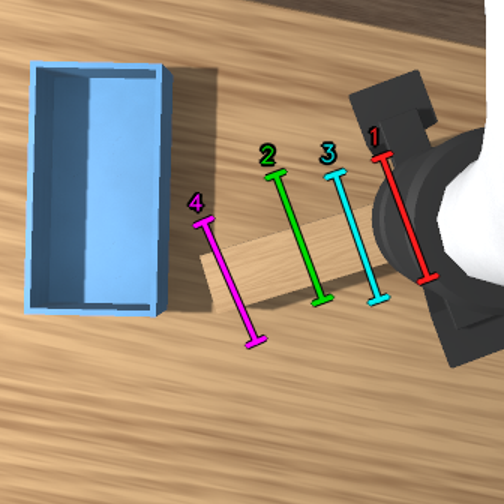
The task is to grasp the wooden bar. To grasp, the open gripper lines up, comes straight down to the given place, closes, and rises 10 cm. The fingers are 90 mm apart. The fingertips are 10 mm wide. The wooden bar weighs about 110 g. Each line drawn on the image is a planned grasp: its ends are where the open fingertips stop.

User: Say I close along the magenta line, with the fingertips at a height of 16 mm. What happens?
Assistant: It's held firmly, and lifts cleanly.
